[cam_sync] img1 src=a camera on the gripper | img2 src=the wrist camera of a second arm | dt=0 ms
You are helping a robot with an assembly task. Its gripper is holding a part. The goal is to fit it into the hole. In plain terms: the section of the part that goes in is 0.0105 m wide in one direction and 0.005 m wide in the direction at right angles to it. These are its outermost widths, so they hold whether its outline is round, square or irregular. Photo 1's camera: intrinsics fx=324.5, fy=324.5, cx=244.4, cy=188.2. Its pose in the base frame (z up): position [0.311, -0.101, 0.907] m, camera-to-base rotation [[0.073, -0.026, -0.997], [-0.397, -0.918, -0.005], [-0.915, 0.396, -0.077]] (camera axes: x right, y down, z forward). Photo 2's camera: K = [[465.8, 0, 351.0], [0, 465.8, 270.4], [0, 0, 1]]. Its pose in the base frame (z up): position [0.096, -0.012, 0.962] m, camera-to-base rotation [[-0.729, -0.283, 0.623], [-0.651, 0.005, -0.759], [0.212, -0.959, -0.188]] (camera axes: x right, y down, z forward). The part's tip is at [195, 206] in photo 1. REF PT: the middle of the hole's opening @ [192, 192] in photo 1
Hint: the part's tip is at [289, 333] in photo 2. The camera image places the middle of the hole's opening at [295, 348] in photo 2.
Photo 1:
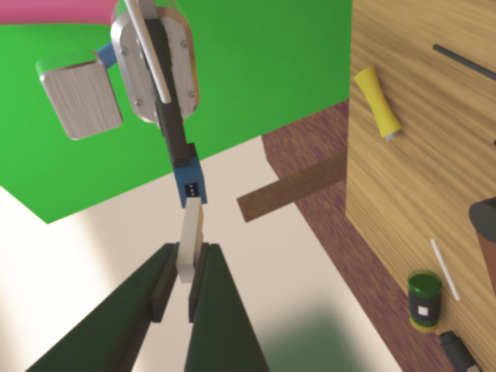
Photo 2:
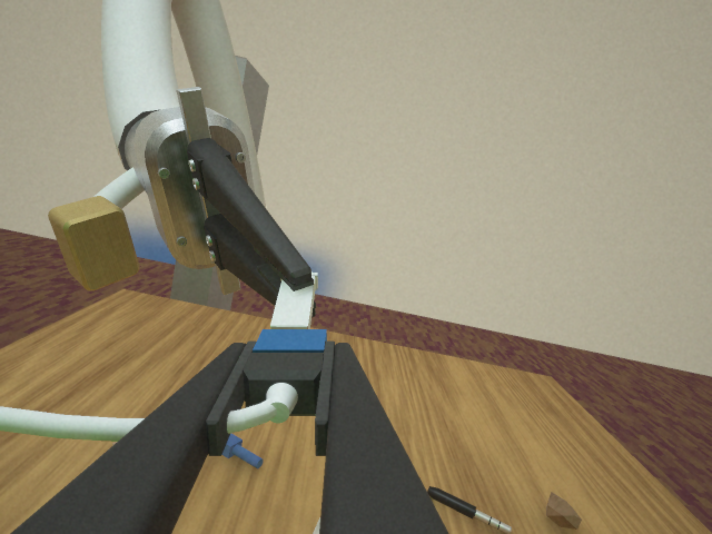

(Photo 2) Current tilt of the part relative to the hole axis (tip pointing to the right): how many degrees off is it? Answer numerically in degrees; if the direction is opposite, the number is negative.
4
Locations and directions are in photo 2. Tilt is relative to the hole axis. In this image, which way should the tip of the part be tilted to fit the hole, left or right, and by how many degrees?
Left, 4 degrees
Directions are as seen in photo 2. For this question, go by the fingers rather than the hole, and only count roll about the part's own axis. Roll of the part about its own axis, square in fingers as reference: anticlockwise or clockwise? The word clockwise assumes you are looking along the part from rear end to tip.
Anticlockwise
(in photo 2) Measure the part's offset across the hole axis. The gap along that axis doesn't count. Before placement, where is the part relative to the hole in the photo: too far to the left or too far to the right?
It's too far to the left.
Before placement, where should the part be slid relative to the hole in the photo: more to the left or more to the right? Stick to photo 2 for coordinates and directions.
It should be slid more to the right.
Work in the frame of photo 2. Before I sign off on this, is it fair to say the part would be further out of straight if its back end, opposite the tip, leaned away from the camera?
No
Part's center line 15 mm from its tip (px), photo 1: [191, 238]
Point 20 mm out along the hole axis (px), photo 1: [201, 230]
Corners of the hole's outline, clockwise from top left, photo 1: [184, 184], [197, 182], [200, 200], [187, 203]
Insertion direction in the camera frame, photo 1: [-0.28, -0.68, 0.67]
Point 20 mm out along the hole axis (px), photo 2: [303, 320]
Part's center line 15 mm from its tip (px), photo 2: [295, 302]
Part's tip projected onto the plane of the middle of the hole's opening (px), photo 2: [284, 348]
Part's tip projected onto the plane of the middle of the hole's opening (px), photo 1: [191, 188]
